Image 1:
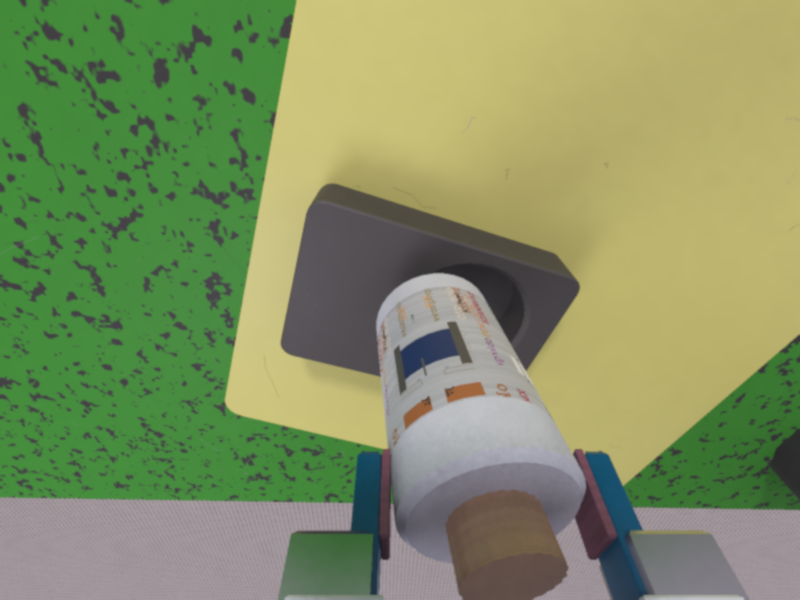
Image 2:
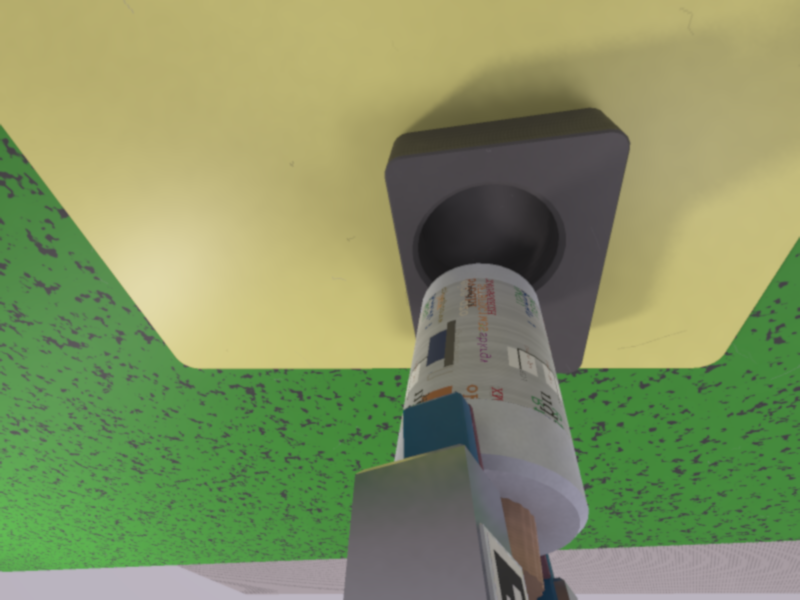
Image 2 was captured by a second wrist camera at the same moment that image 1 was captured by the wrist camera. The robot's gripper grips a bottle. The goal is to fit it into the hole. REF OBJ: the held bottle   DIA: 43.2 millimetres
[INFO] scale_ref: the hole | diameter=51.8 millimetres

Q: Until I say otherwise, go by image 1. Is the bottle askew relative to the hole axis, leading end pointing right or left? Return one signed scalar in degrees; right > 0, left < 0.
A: -6.1

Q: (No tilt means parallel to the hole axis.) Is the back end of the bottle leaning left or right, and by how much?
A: Right, 6.1°

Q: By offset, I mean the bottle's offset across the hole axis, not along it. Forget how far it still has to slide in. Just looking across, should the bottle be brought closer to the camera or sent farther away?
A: farther away

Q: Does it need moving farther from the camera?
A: Yes.
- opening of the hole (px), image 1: (464, 321)
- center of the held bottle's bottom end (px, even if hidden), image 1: (431, 320)
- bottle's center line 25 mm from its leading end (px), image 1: (445, 363)
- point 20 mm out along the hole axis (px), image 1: (471, 351)
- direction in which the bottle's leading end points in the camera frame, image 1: [-0.11, -0.52, 0.85]
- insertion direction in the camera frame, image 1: [0.00, -0.53, 0.85]
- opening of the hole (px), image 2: (486, 252)
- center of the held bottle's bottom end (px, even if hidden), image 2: (478, 310)
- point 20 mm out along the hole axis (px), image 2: (491, 286)
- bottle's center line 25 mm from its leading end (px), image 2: (479, 356)
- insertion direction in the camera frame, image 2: [0.09, -0.65, 0.75]
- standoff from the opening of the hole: 12.5 mm
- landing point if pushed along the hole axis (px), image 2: (476, 289)
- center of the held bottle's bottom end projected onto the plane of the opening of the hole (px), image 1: (429, 303)

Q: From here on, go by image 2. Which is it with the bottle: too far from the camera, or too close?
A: Too far from the camera, 17.2 mm.

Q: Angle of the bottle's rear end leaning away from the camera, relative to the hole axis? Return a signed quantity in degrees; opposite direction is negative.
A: -5.9

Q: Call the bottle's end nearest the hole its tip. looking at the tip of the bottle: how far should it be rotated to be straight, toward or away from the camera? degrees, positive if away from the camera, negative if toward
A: -5.9°
